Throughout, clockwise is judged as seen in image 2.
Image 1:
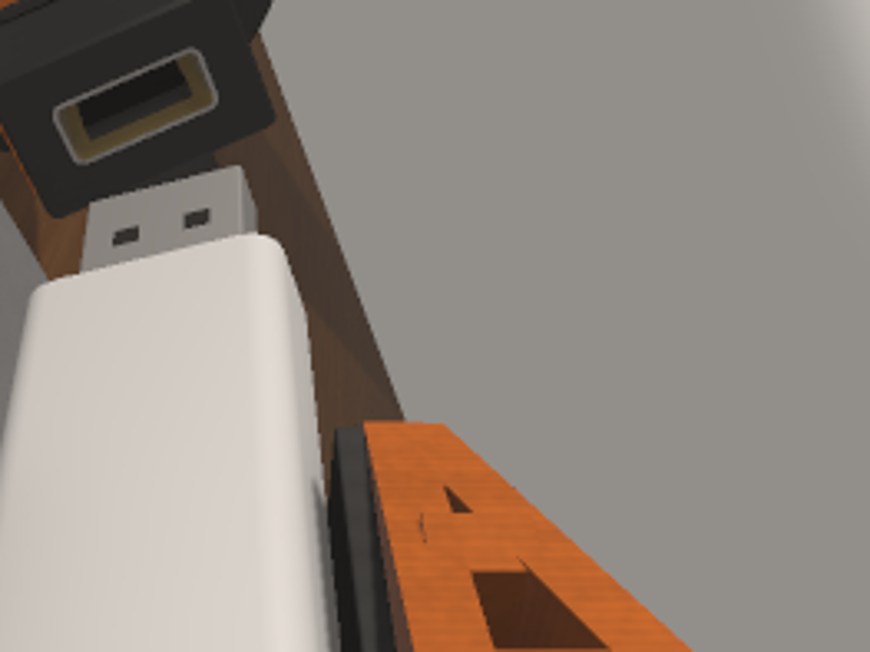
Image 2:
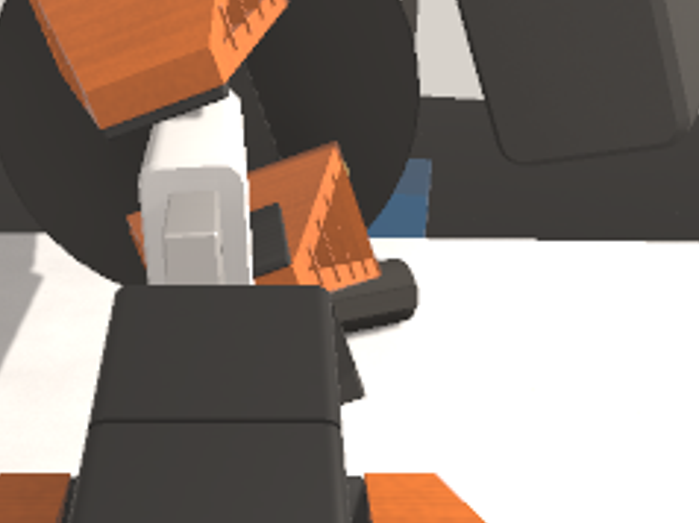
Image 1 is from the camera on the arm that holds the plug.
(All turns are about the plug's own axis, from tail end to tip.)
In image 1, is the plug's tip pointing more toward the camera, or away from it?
away
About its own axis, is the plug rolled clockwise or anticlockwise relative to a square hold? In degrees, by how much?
clockwise, 17°
